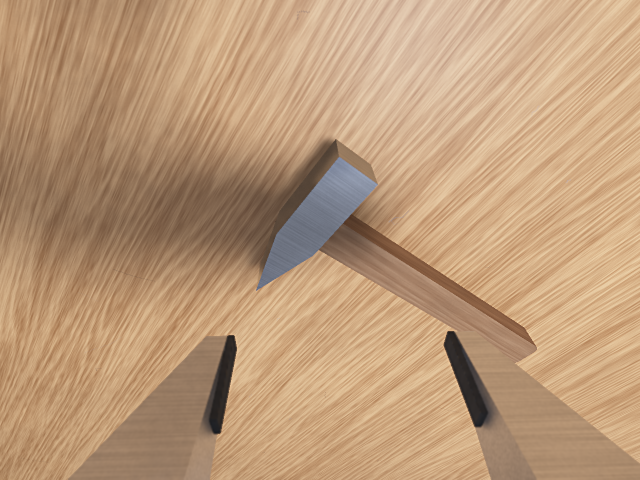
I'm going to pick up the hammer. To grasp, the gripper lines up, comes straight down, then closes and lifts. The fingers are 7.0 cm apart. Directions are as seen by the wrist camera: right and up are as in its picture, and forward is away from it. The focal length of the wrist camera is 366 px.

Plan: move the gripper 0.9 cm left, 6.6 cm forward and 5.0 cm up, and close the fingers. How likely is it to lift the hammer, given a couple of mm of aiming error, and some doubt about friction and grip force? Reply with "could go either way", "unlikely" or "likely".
likely

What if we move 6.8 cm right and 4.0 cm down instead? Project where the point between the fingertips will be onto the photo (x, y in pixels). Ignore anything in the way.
(545, 458)

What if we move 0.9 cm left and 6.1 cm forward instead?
(315, 306)
